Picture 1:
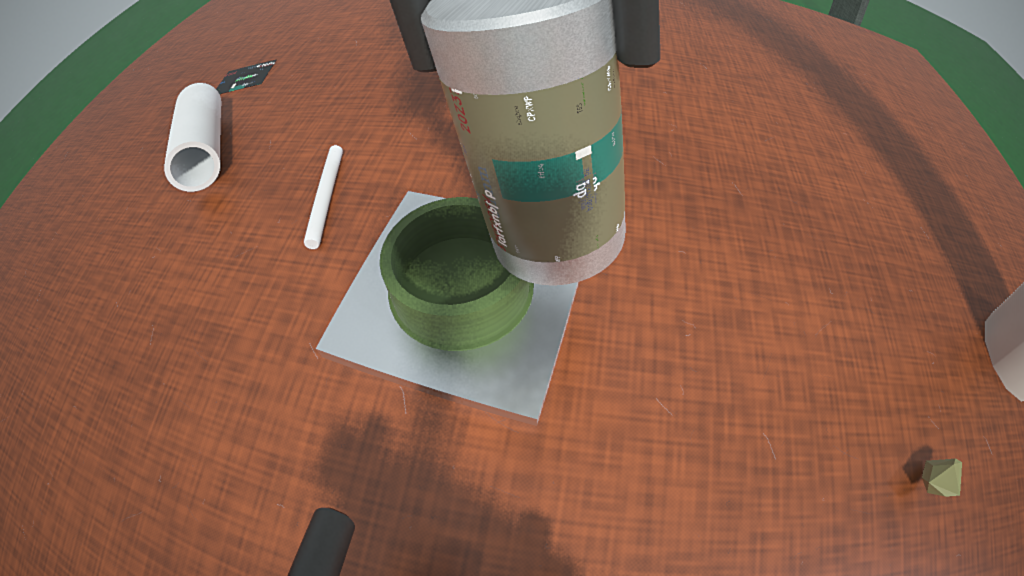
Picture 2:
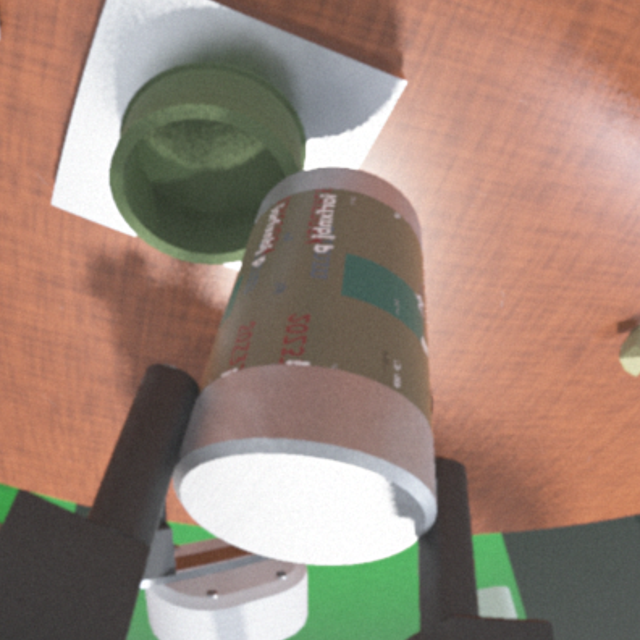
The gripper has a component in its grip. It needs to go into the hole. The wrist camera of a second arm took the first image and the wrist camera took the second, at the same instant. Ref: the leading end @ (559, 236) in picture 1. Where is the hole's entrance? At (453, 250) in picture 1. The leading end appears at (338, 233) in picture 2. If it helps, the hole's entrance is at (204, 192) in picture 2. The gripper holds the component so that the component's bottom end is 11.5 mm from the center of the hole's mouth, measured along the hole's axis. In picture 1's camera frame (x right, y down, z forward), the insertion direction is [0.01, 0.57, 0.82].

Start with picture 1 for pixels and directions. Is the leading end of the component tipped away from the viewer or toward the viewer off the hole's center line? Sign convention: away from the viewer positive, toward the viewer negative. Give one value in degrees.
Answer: -4
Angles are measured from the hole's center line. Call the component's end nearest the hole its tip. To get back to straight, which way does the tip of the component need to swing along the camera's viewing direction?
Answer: Away from the camera
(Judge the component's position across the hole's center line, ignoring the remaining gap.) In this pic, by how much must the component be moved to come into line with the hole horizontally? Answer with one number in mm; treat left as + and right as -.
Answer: +41.7 mm
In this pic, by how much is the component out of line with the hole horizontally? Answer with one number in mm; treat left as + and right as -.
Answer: -41.7 mm
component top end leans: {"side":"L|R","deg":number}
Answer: {"side":"L","deg":10}
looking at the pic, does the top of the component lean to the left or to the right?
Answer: left
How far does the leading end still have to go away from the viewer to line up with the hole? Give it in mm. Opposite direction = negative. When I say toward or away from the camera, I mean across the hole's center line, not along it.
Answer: +5.0
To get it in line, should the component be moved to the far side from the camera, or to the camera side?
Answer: To the far side from the camera, 5.0 mm.
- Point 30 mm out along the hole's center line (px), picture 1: (444, 197)
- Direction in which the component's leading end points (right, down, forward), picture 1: [0.18, 0.60, 0.78]
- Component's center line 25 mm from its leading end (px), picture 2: (331, 287)
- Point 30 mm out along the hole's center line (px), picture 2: (193, 257)
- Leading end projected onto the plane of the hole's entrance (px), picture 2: (336, 210)
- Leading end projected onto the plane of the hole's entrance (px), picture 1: (557, 255)
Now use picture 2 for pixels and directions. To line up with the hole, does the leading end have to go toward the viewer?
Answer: Yes
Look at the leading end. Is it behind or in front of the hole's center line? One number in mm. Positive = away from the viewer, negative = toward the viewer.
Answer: +5.2
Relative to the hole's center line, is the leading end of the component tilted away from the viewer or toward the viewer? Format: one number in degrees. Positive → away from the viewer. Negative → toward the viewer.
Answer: +4
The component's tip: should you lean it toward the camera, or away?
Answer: toward
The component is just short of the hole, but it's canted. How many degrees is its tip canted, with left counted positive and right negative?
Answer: -10°
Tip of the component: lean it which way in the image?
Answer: Left
